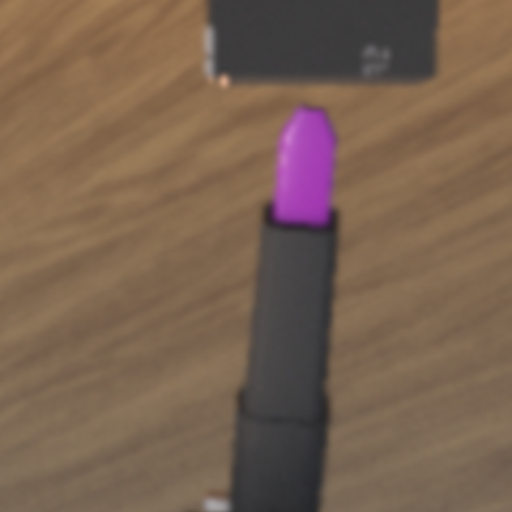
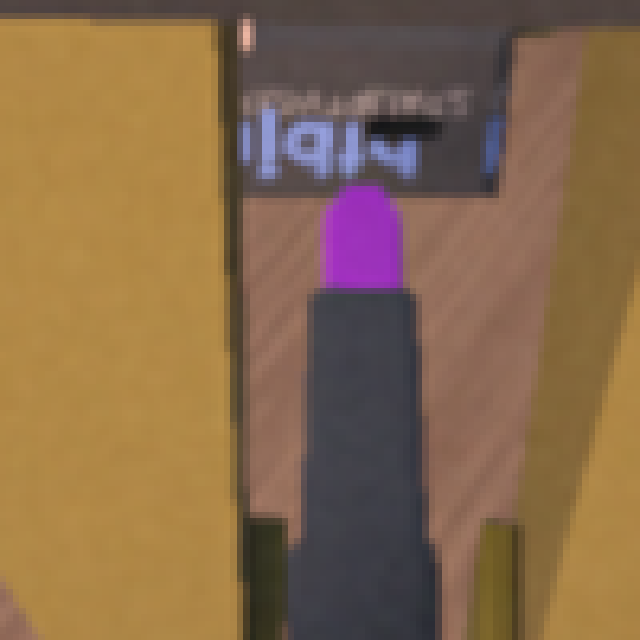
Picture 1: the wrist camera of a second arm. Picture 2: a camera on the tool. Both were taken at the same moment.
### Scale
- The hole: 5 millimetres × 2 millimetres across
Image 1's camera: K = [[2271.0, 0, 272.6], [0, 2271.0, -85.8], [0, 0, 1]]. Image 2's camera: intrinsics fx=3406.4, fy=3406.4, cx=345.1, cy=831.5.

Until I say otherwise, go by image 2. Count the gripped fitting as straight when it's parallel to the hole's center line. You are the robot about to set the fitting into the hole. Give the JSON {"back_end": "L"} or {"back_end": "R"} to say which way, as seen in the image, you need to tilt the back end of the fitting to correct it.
{"back_end": "R"}
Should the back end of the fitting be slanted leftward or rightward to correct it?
It should be slanted rightward.
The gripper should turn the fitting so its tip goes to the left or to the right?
So the tip goes to the left.
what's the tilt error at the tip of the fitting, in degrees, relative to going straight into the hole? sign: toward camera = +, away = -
+3°
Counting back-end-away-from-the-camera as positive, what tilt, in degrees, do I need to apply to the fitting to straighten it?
-3 degrees
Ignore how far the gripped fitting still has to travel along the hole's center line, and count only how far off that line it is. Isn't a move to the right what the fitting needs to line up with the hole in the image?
Yes
